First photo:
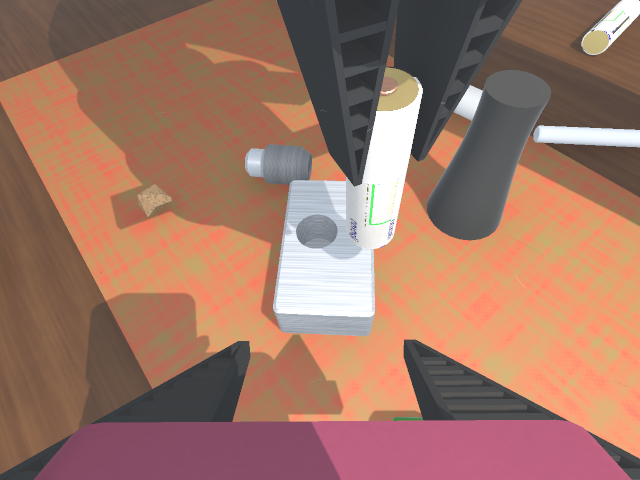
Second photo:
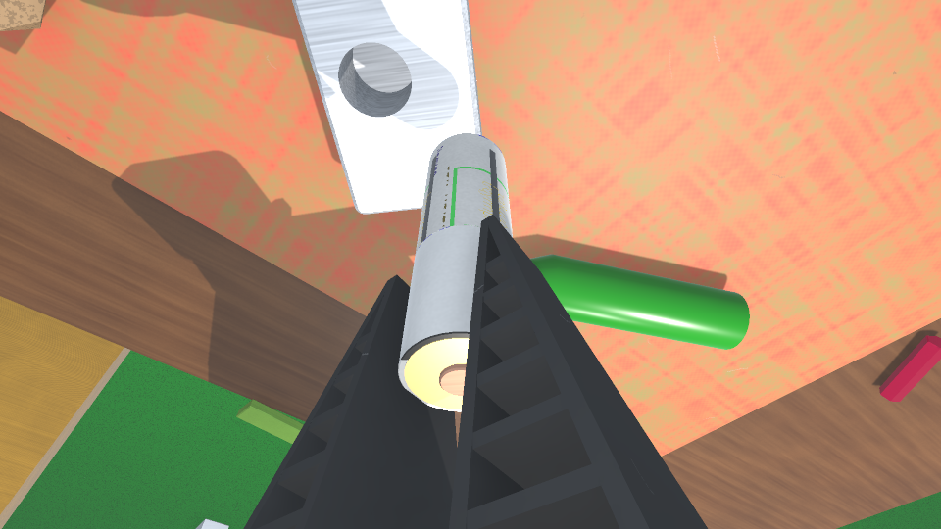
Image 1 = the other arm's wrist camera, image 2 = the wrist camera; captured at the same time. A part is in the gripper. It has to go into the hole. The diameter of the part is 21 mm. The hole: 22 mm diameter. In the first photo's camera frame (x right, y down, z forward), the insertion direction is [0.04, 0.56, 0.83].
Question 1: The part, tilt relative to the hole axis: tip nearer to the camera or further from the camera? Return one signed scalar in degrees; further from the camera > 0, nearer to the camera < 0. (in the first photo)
2

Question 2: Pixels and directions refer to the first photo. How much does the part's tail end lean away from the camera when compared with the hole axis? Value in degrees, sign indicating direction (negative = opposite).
-2

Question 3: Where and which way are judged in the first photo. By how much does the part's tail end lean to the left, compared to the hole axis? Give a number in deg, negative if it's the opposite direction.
1

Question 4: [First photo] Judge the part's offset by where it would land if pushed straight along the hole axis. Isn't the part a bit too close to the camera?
Yes

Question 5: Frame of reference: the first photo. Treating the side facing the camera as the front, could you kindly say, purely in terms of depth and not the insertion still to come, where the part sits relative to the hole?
In front of it

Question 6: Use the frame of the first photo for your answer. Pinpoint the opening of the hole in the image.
[316, 231]

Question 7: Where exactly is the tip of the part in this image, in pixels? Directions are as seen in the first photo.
[370, 228]

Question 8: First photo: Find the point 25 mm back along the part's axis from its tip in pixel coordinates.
[373, 192]

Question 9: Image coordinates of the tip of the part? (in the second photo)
[467, 168]

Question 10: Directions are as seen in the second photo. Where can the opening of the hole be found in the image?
[375, 81]

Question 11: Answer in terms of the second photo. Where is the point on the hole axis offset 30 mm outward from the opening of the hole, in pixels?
[357, 119]

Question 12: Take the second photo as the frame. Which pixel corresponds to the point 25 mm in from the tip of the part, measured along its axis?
[465, 220]

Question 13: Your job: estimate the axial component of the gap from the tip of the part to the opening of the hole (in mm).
28

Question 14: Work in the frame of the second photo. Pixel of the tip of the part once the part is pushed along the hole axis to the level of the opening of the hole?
[467, 128]

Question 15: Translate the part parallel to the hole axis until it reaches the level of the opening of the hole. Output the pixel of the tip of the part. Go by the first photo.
[366, 261]
